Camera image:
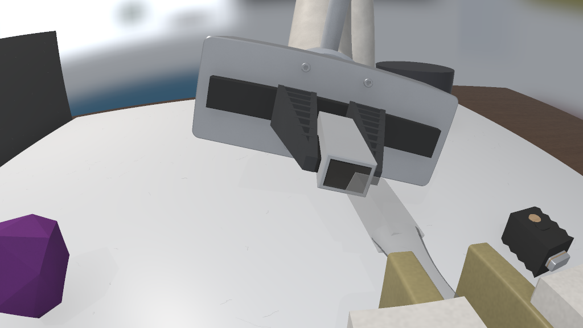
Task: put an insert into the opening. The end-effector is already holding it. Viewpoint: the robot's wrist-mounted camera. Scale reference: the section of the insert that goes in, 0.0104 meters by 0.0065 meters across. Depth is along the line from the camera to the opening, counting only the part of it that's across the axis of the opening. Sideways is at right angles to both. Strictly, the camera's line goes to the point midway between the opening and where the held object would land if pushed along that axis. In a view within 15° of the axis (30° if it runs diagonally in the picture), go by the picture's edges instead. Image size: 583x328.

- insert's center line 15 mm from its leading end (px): (387, 219)
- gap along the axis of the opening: 3.5 mm
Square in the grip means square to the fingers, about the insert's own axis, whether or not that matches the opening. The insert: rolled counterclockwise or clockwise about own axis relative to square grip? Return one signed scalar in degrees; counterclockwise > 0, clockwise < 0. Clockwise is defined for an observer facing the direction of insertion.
-22
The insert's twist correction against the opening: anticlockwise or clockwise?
The twist correction is anticlockwise.
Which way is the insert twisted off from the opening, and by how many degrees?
Clockwise, 8°
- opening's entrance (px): (347, 176)
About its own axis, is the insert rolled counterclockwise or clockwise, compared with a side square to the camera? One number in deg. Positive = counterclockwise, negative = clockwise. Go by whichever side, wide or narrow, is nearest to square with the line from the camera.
35
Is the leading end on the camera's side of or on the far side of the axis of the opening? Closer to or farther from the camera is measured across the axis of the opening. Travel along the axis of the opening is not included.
far side
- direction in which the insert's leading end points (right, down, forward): [-0.20, -0.54, 0.81]
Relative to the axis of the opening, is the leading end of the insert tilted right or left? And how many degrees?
10° left
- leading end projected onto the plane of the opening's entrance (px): (362, 178)
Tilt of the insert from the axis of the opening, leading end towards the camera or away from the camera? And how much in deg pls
15° towards
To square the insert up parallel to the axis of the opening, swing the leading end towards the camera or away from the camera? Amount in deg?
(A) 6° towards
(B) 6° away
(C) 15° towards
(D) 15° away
D
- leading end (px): (364, 184)
